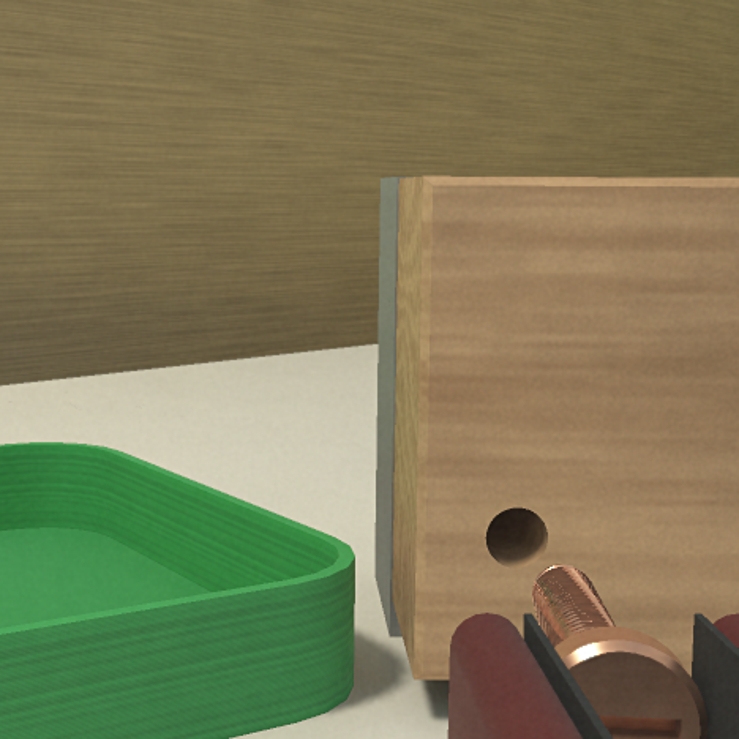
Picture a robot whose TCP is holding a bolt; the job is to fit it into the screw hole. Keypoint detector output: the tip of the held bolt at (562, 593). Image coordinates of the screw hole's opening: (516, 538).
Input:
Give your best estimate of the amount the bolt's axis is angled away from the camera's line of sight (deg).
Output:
13
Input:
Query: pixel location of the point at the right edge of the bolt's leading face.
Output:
(593, 594)
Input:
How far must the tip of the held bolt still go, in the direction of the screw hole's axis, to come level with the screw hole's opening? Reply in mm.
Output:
27.9 mm
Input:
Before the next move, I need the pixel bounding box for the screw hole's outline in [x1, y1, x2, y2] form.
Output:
[486, 507, 547, 568]
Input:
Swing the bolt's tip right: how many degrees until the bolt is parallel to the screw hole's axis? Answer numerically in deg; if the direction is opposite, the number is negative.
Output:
-6
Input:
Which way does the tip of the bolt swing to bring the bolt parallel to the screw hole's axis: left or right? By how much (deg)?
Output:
6 degrees left
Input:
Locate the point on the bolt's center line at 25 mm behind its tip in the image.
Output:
(583, 643)
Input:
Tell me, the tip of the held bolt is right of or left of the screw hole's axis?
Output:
right
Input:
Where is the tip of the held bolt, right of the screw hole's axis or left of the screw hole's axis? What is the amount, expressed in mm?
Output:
1.0 mm right
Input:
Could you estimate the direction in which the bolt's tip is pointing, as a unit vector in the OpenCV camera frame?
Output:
[0.12, -0.03, 0.99]
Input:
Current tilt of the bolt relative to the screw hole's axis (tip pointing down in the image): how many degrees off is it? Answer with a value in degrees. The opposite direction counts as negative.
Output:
5
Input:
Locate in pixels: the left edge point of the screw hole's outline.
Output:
(485, 537)
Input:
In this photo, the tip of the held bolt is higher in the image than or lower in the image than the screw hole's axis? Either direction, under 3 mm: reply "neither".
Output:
neither
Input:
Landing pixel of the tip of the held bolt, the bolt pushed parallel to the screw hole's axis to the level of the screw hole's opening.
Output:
(523, 538)
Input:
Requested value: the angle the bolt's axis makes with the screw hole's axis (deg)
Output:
8
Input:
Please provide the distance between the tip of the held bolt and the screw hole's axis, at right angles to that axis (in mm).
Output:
1.0
